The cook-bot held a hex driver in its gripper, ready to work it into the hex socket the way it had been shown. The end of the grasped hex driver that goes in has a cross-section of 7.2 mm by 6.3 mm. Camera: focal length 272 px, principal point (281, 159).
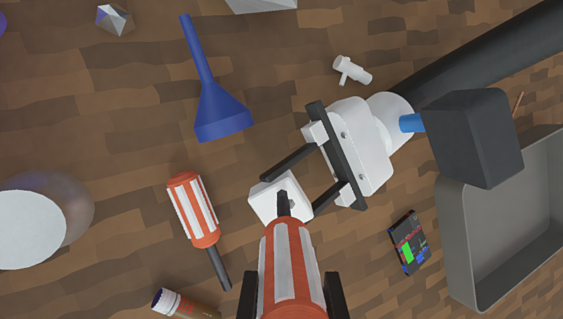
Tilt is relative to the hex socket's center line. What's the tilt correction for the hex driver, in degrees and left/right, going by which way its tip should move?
2° right

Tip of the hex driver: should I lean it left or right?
Right.
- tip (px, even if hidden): (282, 194)
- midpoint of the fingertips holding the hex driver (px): (291, 280)
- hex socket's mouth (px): (289, 204)

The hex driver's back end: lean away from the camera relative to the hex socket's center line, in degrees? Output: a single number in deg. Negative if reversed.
-2

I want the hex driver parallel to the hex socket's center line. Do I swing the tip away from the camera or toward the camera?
toward

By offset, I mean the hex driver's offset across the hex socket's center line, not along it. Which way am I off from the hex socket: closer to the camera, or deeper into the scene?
Closer to the camera.
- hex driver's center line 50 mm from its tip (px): (286, 244)
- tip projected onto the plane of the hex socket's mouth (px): (282, 191)
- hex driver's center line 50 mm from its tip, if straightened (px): (283, 247)

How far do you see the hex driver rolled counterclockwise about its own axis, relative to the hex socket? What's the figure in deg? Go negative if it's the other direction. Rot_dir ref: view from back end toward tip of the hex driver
-22
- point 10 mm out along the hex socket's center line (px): (289, 212)
